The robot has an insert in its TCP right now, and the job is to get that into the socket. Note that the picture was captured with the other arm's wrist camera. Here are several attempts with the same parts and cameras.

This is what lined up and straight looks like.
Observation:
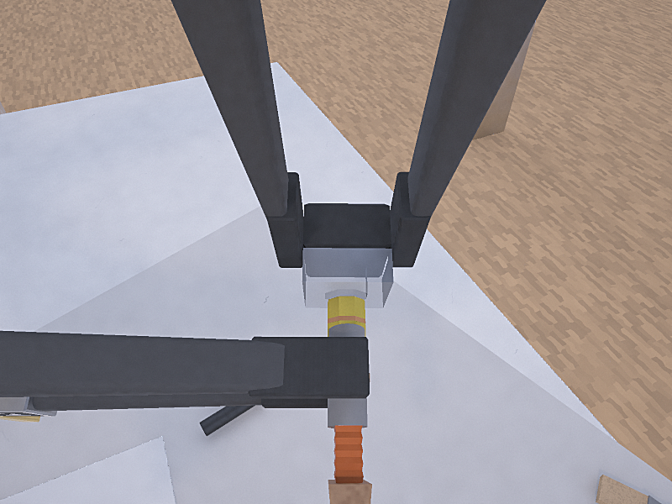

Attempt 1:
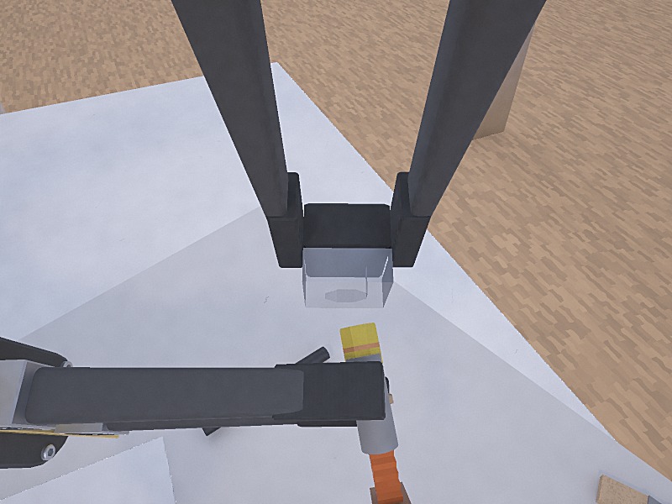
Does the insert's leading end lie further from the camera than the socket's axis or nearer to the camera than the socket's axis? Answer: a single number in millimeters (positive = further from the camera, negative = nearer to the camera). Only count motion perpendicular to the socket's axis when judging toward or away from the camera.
5

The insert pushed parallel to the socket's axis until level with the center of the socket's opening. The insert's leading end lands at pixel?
(356, 301)

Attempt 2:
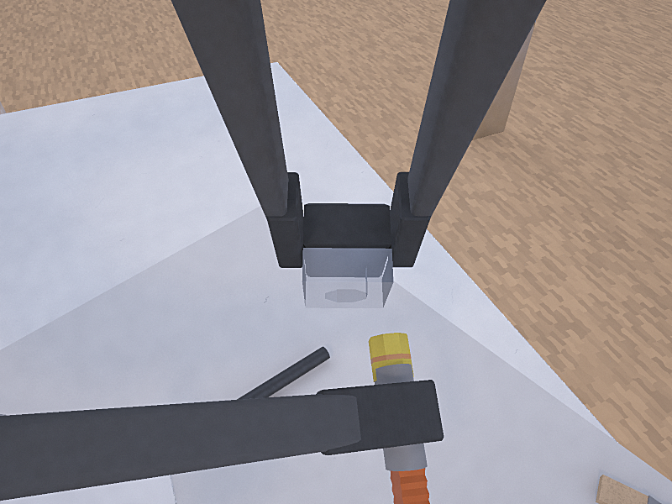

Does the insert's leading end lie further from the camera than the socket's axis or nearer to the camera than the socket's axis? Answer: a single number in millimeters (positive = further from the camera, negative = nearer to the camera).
2

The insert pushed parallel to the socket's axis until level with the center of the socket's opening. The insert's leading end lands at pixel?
(385, 297)
